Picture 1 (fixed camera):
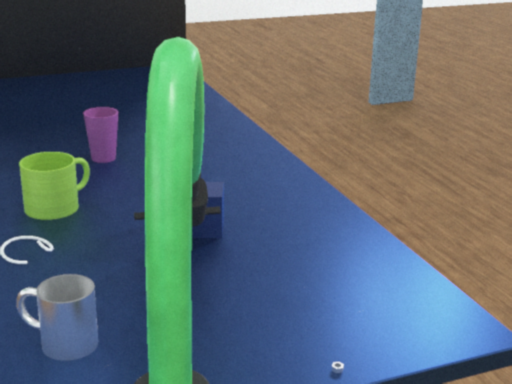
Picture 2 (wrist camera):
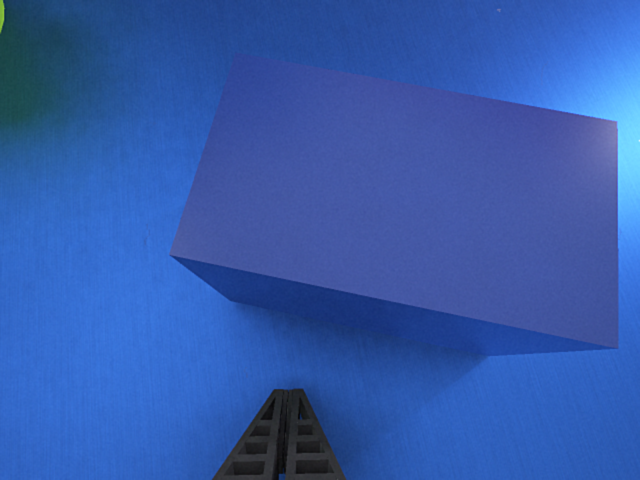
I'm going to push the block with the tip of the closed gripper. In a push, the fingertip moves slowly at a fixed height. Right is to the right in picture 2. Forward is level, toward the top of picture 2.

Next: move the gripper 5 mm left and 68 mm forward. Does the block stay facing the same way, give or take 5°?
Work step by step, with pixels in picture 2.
The push goes from [288, 396] to [279, 215].
In picture 2, it goes mostly up.
The center of mass is at [383, 229]. Projected to the push's height, it's at [373, 249].
The push's line passes left of the center of mass.
Pushing up, left of the center of mass, turns it clockwise.
Answer: No

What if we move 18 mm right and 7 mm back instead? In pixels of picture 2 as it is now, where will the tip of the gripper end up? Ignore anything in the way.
[340, 419]
